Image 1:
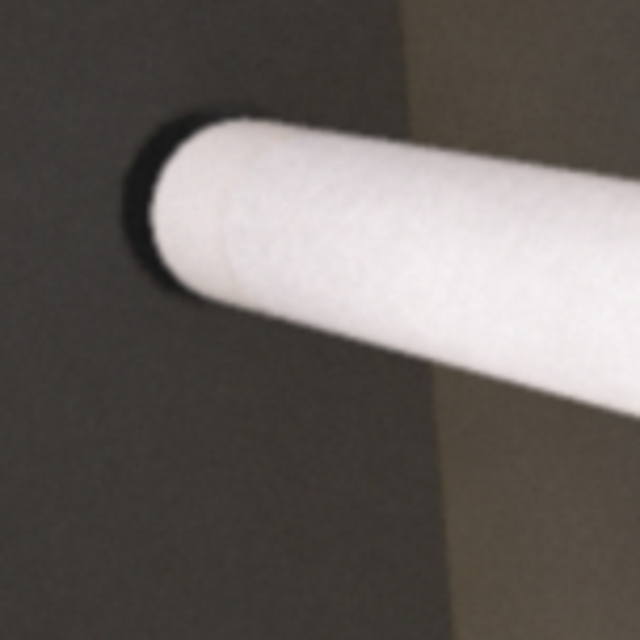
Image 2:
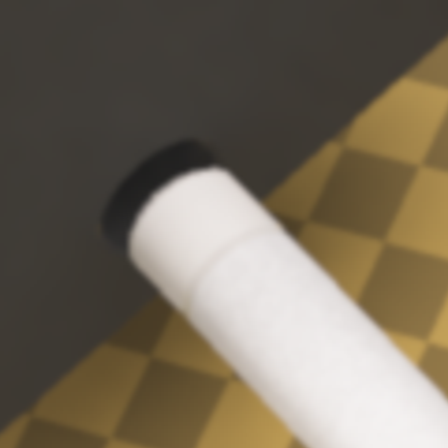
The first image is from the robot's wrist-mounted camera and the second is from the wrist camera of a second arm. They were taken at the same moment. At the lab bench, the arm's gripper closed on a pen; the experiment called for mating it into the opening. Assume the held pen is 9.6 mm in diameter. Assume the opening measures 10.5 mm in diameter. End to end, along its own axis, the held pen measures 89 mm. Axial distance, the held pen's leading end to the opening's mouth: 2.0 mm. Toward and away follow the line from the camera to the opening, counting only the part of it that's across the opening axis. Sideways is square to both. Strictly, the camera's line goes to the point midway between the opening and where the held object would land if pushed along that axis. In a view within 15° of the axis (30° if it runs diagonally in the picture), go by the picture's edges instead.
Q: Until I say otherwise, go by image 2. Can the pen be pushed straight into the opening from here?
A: Yes. It's lined up and straight, so guide it straight in.
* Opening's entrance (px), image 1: [225, 206]
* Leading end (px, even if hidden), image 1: [237, 209]
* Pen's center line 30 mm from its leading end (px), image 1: [550, 277]
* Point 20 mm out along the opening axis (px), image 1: [407, 238]
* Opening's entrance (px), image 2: [161, 197]
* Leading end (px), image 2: [175, 211]
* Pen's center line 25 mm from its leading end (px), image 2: [370, 417]
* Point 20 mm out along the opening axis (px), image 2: [318, 352]
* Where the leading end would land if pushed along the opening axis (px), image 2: [160, 195]
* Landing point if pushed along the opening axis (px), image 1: [220, 206]
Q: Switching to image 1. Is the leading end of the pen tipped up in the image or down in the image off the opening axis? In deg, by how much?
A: Up, 1 degree
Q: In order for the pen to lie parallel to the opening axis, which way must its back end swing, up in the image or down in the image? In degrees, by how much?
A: Up, 1 degree
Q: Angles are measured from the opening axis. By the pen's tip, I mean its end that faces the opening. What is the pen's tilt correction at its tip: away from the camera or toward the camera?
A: The tip needs 2° away from the camera.
